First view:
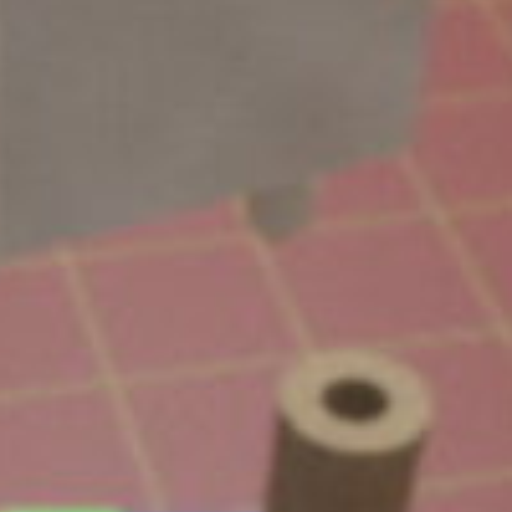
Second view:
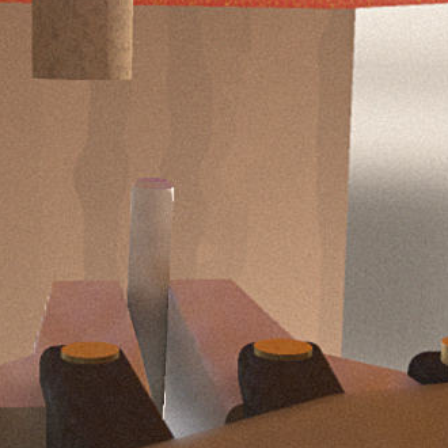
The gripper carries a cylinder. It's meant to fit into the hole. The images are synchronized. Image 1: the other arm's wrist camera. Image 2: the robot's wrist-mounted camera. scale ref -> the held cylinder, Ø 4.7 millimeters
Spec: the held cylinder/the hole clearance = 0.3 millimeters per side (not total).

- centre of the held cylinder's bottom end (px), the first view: (276, 226)
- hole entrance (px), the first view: (355, 400)
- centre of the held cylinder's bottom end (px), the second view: (153, 179)
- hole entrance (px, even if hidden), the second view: (81, 78)
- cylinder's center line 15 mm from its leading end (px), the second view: (147, 310)
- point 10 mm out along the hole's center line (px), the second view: (80, 165)
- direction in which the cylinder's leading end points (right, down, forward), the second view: [0.04, -0.99, -0.13]
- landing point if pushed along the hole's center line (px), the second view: (155, 80)
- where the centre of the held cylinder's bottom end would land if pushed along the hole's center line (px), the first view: (260, 348)
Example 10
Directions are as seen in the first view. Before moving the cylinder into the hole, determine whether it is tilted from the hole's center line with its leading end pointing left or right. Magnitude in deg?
1° left
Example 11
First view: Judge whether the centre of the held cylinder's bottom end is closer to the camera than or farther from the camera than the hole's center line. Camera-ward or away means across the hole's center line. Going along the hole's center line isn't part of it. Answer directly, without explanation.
farther
